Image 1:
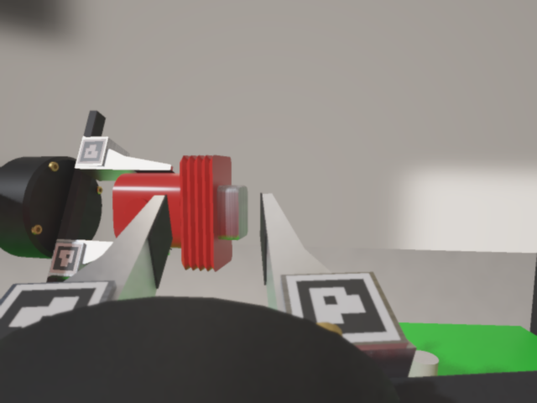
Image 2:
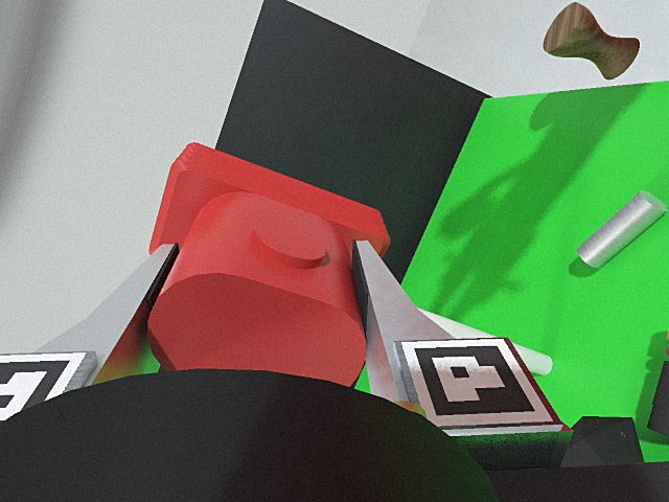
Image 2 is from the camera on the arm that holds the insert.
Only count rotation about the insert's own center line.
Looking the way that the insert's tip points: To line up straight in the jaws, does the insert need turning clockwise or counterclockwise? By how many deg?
22° counterclockwise
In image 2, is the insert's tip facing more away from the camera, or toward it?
away
